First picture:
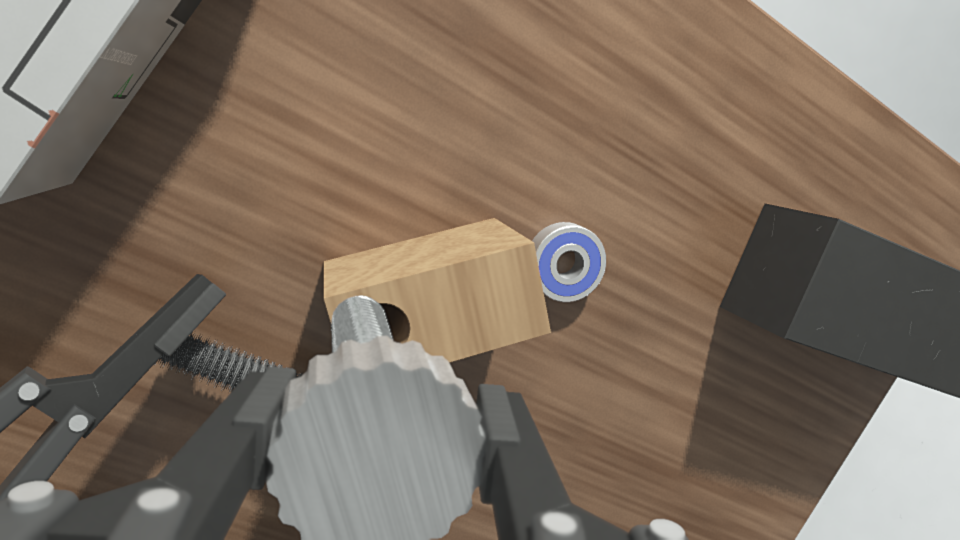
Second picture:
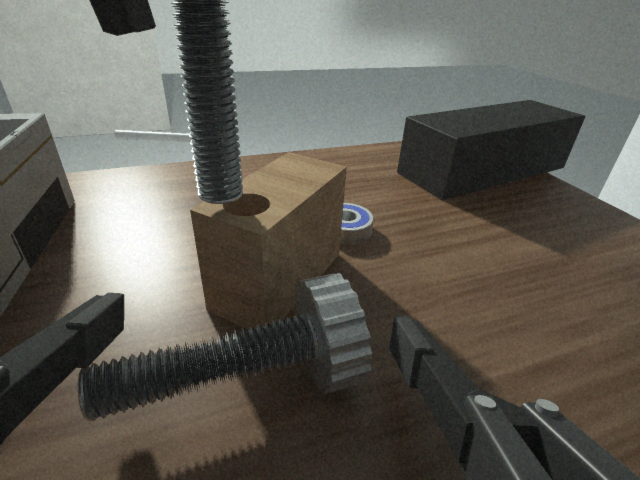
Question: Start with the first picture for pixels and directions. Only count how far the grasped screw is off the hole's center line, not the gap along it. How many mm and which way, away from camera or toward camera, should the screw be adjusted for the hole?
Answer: 6.2 mm away from the camera.
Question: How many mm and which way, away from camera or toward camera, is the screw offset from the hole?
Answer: 6.2 mm toward the camera.
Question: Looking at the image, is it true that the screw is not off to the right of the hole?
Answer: Yes
